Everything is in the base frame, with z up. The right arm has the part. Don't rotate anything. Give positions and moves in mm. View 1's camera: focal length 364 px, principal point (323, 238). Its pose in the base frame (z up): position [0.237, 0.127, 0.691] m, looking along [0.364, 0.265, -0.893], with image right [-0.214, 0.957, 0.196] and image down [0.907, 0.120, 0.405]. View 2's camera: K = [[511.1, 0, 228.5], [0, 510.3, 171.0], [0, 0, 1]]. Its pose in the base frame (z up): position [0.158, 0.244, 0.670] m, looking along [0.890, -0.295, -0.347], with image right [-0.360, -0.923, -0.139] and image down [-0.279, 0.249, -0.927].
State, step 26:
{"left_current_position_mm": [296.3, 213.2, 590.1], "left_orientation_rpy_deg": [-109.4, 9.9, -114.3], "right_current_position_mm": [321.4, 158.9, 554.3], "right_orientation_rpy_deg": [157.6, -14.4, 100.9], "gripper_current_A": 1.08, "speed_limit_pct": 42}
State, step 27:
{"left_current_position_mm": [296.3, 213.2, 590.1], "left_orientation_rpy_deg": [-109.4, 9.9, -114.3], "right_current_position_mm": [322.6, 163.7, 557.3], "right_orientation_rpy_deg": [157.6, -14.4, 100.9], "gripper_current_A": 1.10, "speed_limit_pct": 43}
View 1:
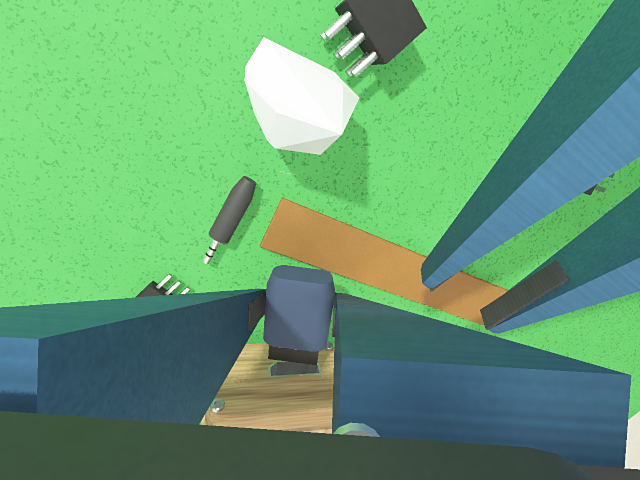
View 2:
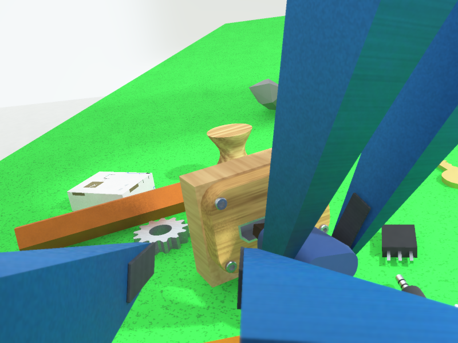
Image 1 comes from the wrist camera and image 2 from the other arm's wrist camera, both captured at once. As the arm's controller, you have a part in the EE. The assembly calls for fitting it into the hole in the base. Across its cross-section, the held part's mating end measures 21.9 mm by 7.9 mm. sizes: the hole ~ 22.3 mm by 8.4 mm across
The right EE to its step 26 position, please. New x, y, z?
[321.4, 158.9, 554.3]

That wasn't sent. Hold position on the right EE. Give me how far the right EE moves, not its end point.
[0.0, 0.0, 0.0]

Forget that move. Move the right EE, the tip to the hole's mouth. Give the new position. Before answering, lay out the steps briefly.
Now at [322.6, 163.7, 557.3]
Move by [7.8, 2.1, -1.3]
x: 322.6 + 7.8 = 330.4
y: 163.7 + 2.1 = 165.8
z: 557.3 - 1.3 = 556.0
So: [330.4, 165.8, 556.0]
